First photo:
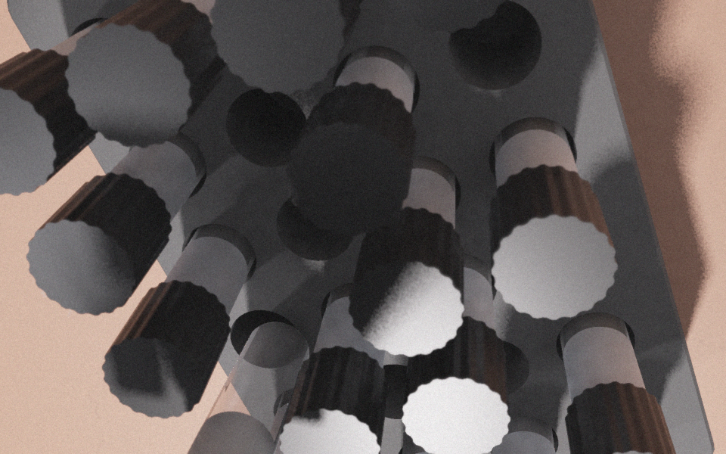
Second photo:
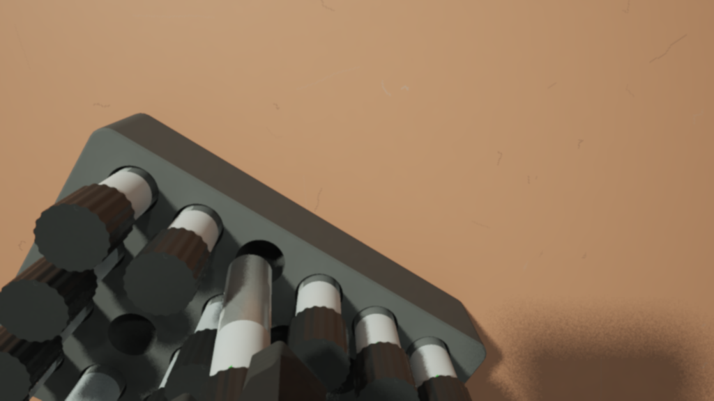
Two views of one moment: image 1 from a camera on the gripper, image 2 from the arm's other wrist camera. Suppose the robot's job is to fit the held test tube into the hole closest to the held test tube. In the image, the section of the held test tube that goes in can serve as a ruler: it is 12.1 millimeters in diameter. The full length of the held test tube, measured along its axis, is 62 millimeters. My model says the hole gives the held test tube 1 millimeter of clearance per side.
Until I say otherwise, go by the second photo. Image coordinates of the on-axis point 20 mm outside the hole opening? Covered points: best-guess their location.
(250, 296)
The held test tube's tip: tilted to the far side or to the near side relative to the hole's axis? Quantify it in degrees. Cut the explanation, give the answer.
4.8 degrees to the near side
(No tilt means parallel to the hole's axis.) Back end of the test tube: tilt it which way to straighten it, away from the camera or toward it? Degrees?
Toward the camera, 4.8°
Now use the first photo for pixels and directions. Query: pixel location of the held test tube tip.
(279, 347)
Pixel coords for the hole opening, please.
(265, 339)
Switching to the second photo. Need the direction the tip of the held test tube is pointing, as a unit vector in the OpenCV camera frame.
[-0.14, -0.40, 0.90]
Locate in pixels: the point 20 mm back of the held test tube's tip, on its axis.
(245, 314)
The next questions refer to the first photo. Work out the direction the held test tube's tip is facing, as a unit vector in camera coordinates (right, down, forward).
[0.12, -0.35, 0.93]
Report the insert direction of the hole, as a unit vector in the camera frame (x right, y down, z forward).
[0.12, -0.48, 0.87]
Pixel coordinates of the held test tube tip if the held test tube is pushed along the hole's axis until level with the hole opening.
(281, 341)
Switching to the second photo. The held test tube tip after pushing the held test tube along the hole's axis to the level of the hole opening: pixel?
(250, 268)
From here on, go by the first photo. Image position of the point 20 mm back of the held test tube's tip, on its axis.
(253, 406)
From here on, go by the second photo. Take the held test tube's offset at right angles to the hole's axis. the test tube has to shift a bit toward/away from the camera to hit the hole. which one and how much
toward, 2.5 mm
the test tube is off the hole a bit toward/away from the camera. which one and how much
away, 2.5 mm
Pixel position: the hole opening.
(260, 262)
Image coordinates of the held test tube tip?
(249, 271)
